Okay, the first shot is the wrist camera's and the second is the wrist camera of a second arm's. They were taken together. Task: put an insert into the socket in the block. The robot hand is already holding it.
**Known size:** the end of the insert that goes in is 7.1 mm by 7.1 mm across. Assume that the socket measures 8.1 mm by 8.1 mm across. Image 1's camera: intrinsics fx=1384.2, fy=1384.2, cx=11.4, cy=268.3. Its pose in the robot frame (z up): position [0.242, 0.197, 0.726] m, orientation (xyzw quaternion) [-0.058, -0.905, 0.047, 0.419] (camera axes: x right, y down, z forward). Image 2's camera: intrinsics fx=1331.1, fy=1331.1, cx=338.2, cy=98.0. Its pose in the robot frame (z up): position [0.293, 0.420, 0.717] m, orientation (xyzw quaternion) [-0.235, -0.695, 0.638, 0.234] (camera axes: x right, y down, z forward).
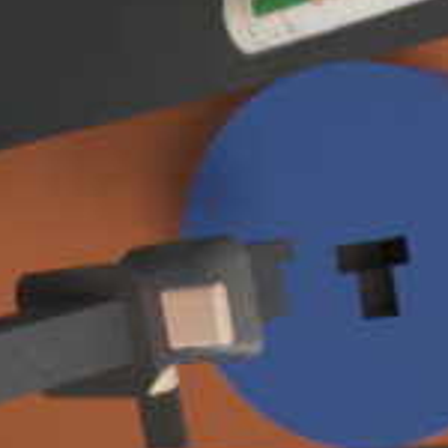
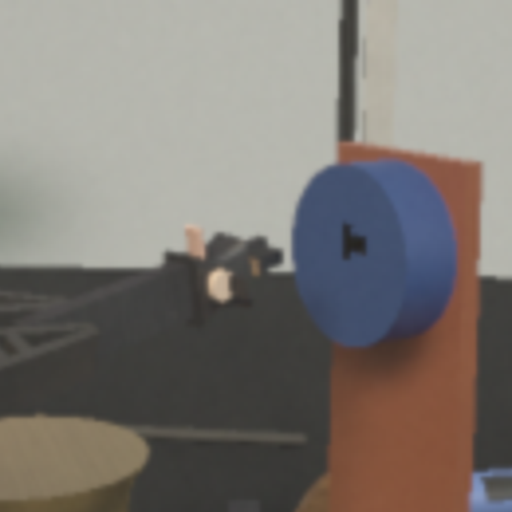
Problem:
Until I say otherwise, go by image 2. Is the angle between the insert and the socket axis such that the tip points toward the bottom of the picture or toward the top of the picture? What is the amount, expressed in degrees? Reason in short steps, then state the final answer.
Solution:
Tip at (273, 253)
30 mm back along its center line: (158, 299)
If it were straight, that would be at (148, 269)
The difference has a component of 31.0 px toward the bottom of the picture
At about 5.16 px/mm, that's 31.0 / 5.16 = 6.0 mm
Its rear end leans asin(6.0 / 30) = 12° that way, so its tip points toward the top of the picture
Answer: 12 deg up

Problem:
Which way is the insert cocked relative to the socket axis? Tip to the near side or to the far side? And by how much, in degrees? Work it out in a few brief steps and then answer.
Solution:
If it were straight, the insert would be seen about 55° from end-on
It's seen about 53° from end-on
Its rear end leans 55 - 53 = 2° to the near side, so its tip points to the far side
Answer: 2 deg to the far side

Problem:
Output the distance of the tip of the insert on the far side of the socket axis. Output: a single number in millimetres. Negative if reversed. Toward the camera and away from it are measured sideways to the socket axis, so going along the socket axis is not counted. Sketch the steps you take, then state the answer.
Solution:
Image 2: tip at (273, 253), socket at (354, 243)
Image 1: tip at (269, 278), socket at (375, 279)
Let g be the gap along the axis, d the offset away from image 2's camera, and s the offset downward in image 2
s ≈ -0.1 mm
In image 2 it looks 17.2 mm out along the axis: 0.78 g + 0.63 d = 17.2
In image 1 it looks -1.6 mm across the axis (down is positive): -0.98 d + 0.22 s = -1.6
Solving: g = 20.8 mm, d = 1.6 mm
Answer: 1.6
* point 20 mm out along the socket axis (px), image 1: (279, 294)
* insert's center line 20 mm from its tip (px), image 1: (115, 323)
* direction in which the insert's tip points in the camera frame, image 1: [0.75, -0.18, 0.63]
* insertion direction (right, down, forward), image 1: [0.64, -0.07, 0.76]
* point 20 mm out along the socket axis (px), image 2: (280, 252)
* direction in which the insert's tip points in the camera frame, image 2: [0.71, -0.22, 0.67]
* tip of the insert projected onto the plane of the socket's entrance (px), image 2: (349, 243)
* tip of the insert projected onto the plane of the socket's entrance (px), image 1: (370, 264)

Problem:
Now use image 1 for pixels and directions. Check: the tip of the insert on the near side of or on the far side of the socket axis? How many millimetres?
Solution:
0.3 mm to the far side

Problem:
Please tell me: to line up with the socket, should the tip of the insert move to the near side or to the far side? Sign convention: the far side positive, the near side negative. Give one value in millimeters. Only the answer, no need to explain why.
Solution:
-0.3
